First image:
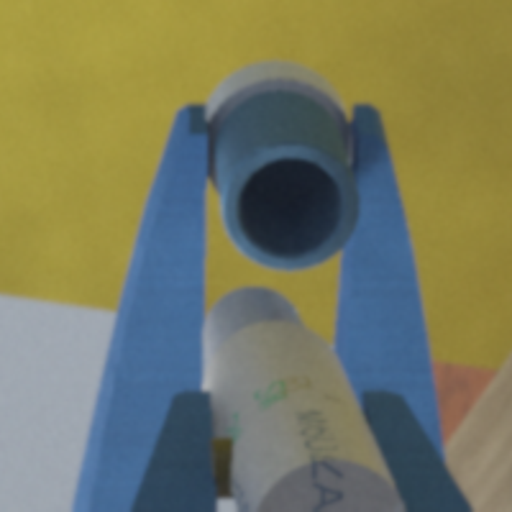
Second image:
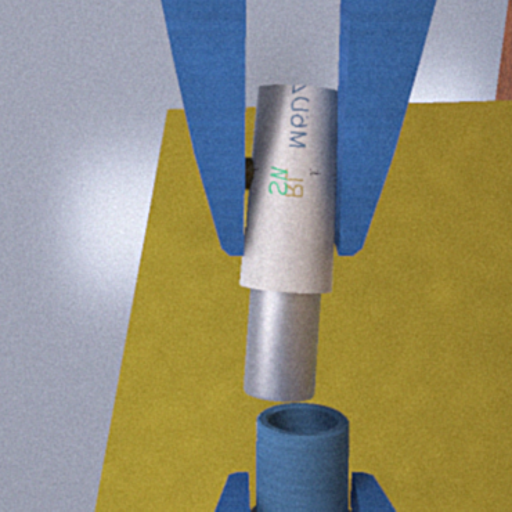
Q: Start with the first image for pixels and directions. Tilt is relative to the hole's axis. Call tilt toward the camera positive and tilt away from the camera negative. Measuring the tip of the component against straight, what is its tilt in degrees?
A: -7°
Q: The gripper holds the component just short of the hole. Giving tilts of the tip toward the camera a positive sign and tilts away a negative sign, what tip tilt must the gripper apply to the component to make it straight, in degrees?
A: +7°
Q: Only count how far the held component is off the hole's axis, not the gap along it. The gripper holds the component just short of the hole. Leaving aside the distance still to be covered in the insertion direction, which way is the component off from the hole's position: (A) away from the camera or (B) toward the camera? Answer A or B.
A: A
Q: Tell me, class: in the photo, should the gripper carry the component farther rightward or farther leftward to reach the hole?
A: It should carry it farther rightward.
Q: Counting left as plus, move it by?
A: -6 mm
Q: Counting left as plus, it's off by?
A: 6 mm
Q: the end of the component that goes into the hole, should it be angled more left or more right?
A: right
